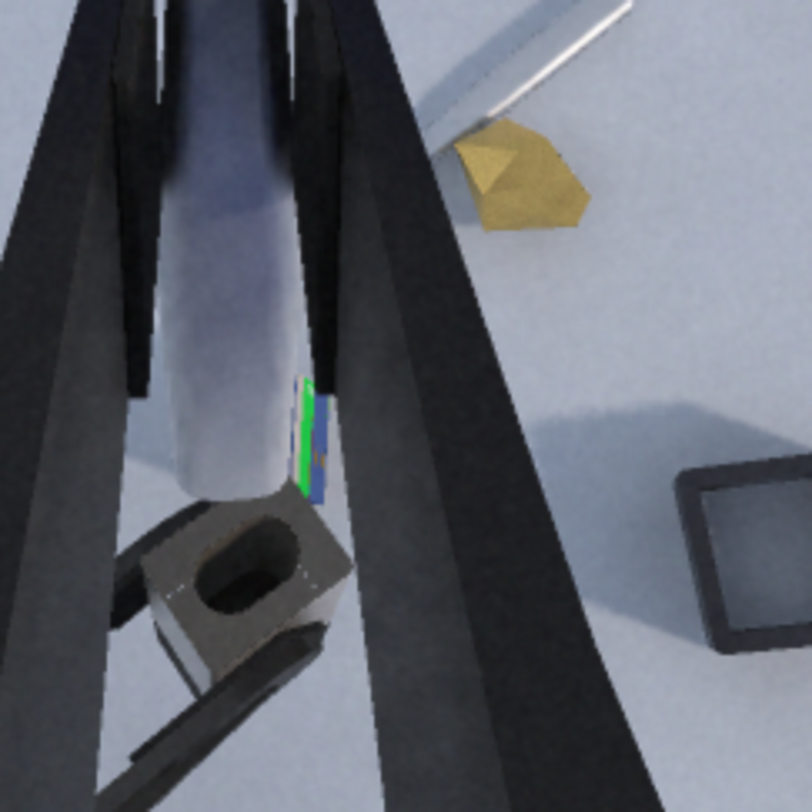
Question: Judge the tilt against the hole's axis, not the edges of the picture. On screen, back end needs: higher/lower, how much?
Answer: Lower, 8.3°
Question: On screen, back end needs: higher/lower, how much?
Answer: Lower, 8.3°
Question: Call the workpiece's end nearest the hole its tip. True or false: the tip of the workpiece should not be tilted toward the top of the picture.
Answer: False
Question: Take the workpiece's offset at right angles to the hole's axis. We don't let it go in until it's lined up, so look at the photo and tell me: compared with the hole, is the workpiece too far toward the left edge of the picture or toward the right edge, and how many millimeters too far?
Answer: Toward the left edge, 2.3 mm
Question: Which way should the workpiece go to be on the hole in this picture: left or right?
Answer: right
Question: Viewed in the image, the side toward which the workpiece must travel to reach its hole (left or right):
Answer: Right
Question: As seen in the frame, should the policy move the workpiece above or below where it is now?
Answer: Below
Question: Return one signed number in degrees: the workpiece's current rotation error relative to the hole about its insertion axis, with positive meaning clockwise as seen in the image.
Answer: 32.2
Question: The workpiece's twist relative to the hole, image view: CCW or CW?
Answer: CW
